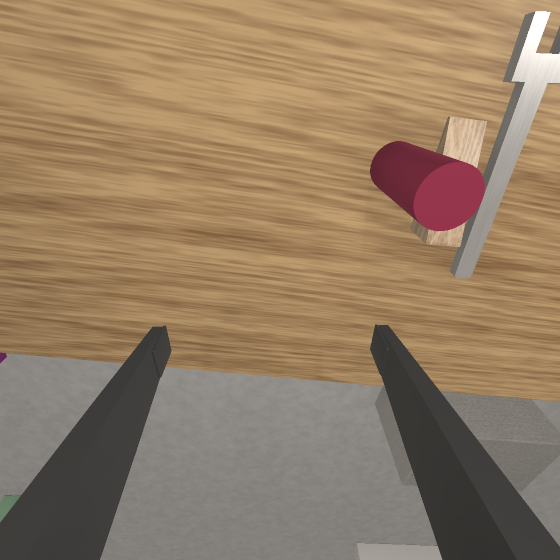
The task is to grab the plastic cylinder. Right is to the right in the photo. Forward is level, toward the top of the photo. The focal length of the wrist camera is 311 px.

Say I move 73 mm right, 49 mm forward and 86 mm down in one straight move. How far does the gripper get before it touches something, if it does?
About 76 mm

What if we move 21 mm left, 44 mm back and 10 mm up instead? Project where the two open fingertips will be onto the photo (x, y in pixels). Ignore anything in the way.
[138, 416] and [325, 414]

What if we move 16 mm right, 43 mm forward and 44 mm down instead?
[208, 219] and [391, 219]

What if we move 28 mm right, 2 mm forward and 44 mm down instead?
[237, 285] and [399, 284]

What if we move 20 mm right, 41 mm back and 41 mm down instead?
[229, 343] and [376, 341]
